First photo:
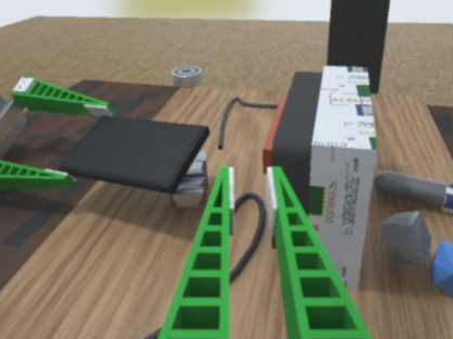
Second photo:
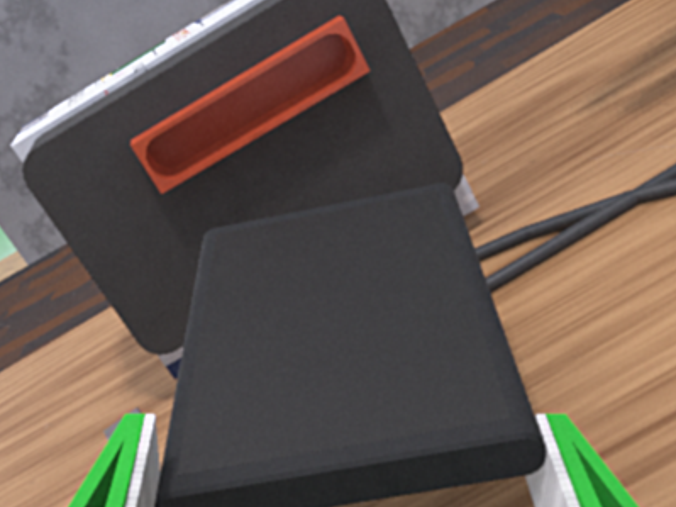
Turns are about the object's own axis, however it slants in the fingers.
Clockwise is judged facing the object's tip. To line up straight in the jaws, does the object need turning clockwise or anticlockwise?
anticlockwise

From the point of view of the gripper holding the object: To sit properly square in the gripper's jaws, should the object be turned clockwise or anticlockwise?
clockwise

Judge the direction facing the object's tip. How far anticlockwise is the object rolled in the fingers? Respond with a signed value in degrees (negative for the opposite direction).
-12

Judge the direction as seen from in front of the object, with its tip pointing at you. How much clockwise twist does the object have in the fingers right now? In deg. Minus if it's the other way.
12
